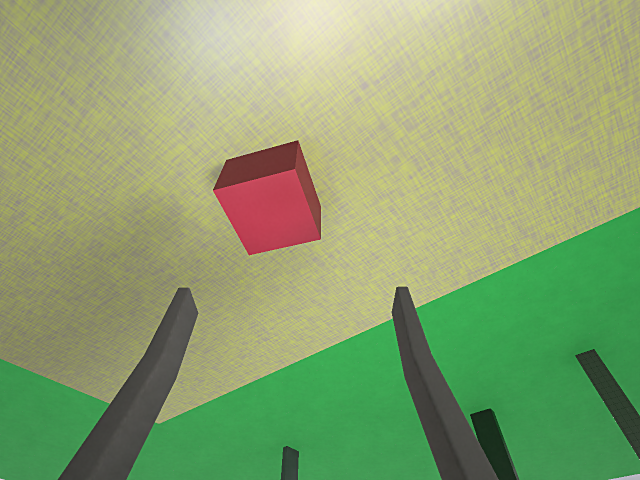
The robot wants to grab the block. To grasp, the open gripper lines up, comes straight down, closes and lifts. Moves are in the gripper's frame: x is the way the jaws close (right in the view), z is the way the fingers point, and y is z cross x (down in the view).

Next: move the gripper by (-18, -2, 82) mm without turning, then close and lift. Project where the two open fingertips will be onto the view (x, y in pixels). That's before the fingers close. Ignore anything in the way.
(201, 180) and (335, 180)

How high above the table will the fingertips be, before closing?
20 mm

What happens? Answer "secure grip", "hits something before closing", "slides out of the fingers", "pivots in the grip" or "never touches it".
secure grip

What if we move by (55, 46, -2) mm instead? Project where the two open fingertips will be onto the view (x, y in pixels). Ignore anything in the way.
(345, 374) and (509, 373)

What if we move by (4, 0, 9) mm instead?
(211, 283) and (401, 282)

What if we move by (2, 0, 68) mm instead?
(235, 197) and (376, 196)

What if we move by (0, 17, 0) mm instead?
(204, 330) and (388, 329)
